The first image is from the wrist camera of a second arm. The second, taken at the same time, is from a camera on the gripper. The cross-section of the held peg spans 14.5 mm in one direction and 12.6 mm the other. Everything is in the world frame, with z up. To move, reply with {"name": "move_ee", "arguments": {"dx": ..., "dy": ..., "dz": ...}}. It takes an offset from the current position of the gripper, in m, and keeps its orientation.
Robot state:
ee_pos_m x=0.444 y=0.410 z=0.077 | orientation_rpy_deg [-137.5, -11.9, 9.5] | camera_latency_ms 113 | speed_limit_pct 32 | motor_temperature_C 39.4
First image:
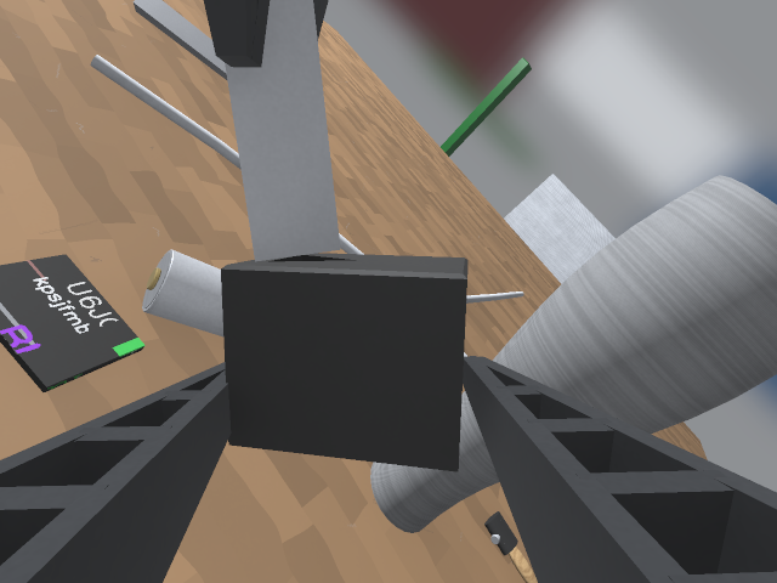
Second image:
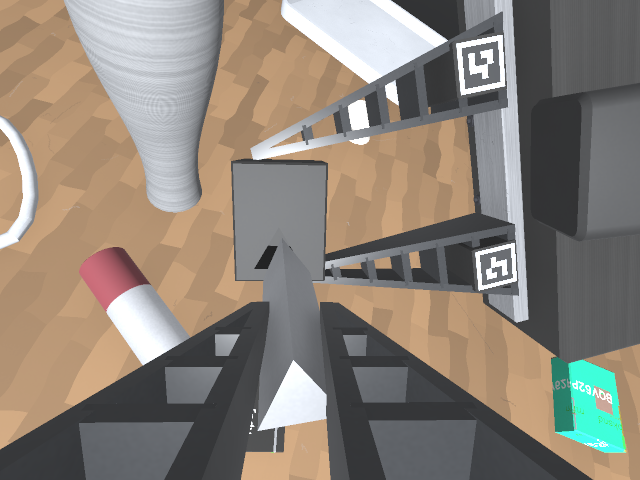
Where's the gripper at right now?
x=0.444 y=0.410 z=0.077
